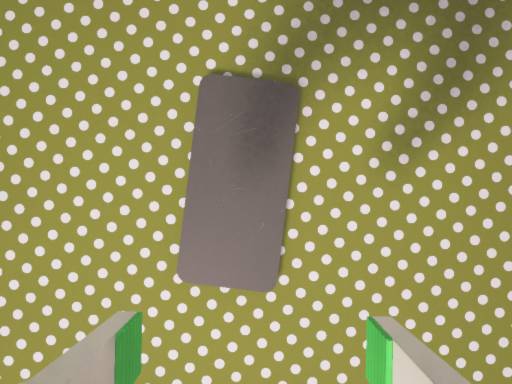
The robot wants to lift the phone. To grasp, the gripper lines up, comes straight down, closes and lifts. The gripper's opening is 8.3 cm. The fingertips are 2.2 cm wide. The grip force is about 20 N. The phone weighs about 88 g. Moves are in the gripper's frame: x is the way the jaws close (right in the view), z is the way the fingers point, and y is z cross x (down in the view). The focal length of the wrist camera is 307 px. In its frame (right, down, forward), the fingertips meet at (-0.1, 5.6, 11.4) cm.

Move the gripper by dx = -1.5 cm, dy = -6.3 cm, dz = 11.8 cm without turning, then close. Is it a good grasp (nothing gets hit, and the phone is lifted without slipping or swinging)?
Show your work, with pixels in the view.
Open fingertips: (182, 182) and (292, 184)
Their height above the table: 0.5 cm
Way in: clear.
The fingers overlap it by 0.4 cm from their tips.
Width at the pads: 7.7 cm
Once gripped, the pads press on it about 5° from head-on.
Weight: about 88 g
Center of mass: (238, 183), 0.1 cm horizontally from the middle of where it's gripped
The pads can hold that.
Answer: Yes

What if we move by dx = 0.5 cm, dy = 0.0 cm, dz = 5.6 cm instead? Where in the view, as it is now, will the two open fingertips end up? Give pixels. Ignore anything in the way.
(188, 293) and (338, 295)

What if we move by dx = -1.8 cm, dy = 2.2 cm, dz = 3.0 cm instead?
(128, 356) and (304, 359)

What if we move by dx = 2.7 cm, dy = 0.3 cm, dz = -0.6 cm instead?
(213, 361) and (449, 365)

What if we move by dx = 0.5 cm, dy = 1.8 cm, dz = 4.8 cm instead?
(184, 332) and (341, 335)
